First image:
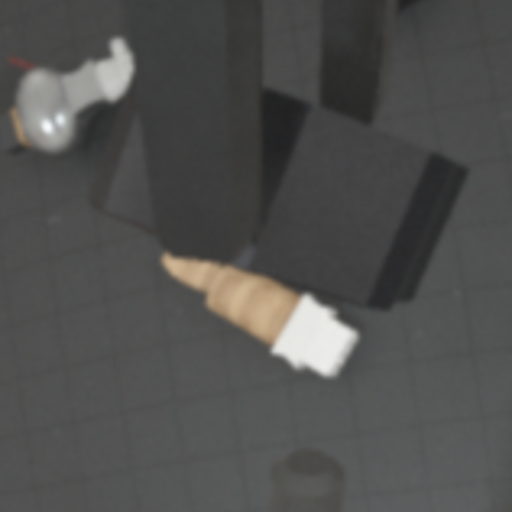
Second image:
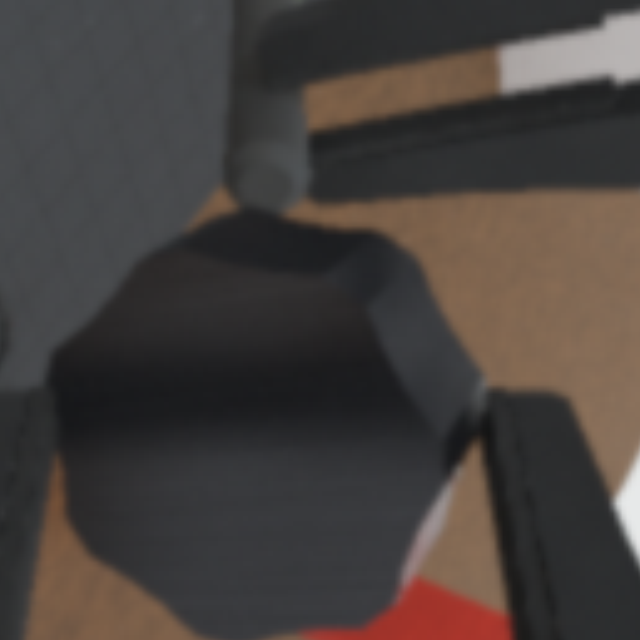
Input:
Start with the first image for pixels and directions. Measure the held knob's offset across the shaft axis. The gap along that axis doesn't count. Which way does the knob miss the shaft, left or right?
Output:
left

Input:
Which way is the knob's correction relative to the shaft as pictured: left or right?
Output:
Right

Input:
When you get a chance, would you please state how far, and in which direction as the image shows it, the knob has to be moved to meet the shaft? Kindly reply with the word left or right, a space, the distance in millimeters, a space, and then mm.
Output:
right 6 mm

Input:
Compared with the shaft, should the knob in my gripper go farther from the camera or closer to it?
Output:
It should go farther from the camera.

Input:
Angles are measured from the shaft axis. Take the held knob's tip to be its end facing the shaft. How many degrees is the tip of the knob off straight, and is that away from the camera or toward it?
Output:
16°, toward the camera

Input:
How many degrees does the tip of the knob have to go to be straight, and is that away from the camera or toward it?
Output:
16°, away from the camera

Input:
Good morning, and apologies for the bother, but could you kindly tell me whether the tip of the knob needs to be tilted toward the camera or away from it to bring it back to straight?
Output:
Away

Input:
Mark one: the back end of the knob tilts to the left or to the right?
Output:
right
